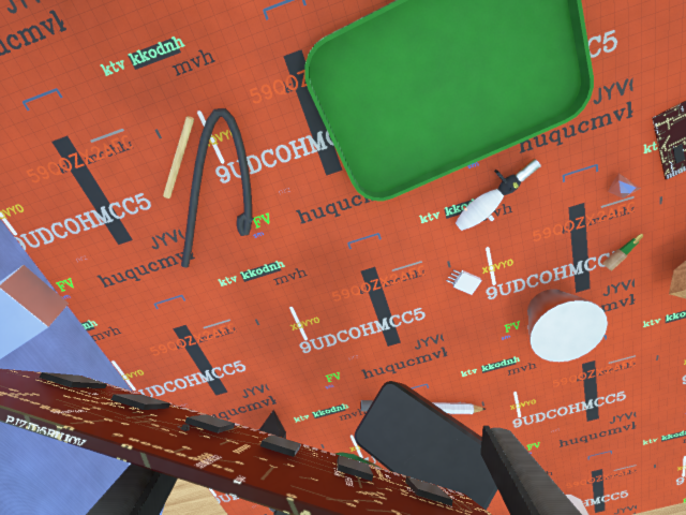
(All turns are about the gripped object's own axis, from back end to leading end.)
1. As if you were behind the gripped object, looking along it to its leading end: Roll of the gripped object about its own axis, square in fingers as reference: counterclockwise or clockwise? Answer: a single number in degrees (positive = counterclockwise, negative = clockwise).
-16
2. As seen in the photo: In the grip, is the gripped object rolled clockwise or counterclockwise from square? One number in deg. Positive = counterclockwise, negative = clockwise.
-16
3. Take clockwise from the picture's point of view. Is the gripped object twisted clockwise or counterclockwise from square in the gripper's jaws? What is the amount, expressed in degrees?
16° clockwise
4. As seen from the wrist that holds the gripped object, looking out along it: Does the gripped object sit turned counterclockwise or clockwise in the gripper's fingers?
Clockwise
